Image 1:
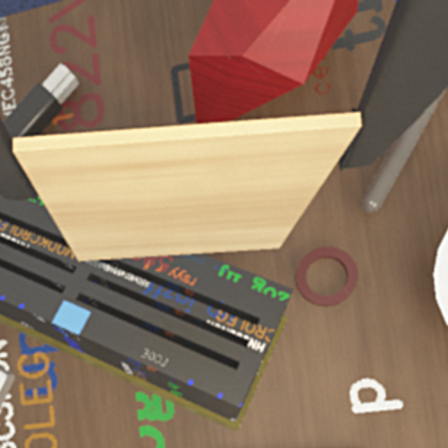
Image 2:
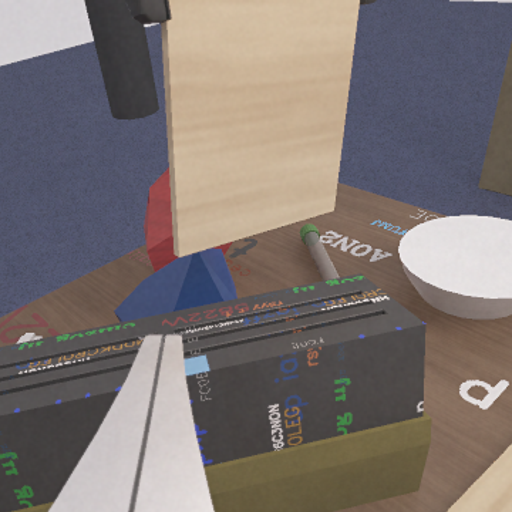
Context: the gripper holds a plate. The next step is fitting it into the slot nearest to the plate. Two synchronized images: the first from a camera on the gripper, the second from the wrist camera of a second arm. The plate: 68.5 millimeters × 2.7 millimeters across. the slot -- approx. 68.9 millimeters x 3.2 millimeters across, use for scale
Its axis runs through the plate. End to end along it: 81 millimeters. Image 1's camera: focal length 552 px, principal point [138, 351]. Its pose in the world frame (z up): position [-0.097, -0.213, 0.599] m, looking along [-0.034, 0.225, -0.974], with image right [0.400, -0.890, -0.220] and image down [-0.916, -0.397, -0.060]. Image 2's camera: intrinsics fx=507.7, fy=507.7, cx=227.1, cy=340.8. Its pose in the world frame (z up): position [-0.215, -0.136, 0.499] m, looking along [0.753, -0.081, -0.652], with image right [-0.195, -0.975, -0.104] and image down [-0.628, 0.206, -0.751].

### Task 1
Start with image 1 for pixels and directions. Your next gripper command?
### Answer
Tilt the plate's tail end 3° left and 10° away from the camera, pivoting on its leading end. Twist it 28° clockwise, as seen from its tail end. Shift the plate 2.3 mm left and 1.4 mm towards the camera. Then guide it straight in.

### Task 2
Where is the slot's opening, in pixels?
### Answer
[175, 287]

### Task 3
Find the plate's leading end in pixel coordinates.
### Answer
[177, 250]

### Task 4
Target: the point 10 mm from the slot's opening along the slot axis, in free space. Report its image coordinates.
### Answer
[174, 277]

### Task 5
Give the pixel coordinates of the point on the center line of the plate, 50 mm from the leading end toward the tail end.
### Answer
[180, 193]

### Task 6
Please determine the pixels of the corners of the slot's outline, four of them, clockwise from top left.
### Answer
[100, 252], [260, 318], [256, 325], [96, 259]

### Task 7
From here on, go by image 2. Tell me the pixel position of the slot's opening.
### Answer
[269, 310]

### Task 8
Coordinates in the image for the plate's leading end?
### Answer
[262, 230]

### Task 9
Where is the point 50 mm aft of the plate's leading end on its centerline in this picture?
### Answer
[269, 61]

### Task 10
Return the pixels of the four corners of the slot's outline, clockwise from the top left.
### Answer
[174, 328], [360, 290], [363, 293], [174, 332]

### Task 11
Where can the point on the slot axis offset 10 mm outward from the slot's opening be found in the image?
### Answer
[266, 284]

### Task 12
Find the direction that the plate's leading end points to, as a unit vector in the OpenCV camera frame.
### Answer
[0.00, 0.84, 0.55]

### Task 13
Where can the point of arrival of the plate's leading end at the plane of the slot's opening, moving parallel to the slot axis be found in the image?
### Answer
[271, 307]

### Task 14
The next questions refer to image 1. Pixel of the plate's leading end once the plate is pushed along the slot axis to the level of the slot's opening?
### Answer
[181, 283]

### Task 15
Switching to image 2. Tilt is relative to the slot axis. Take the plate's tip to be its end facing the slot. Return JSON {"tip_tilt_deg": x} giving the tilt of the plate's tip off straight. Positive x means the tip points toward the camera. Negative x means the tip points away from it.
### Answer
{"tip_tilt_deg": -6}

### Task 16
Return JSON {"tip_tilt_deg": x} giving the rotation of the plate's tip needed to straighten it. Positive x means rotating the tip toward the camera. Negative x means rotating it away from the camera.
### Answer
{"tip_tilt_deg": 6}
